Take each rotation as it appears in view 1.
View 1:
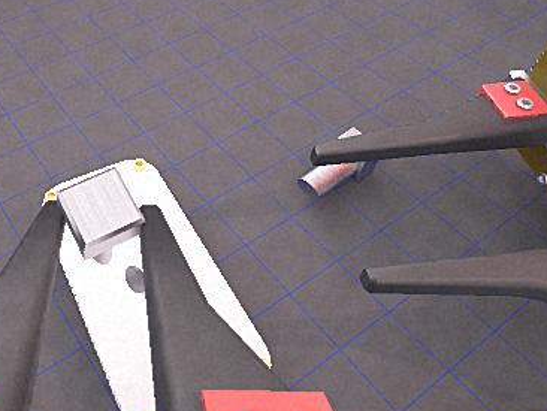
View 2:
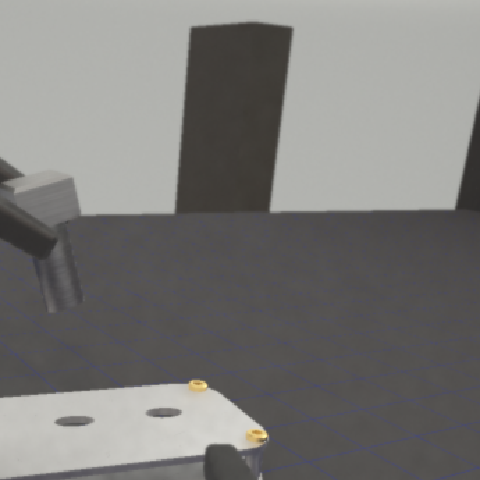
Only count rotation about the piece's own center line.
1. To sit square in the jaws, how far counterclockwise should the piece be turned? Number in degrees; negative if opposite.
-28
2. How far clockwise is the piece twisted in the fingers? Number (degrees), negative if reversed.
-28
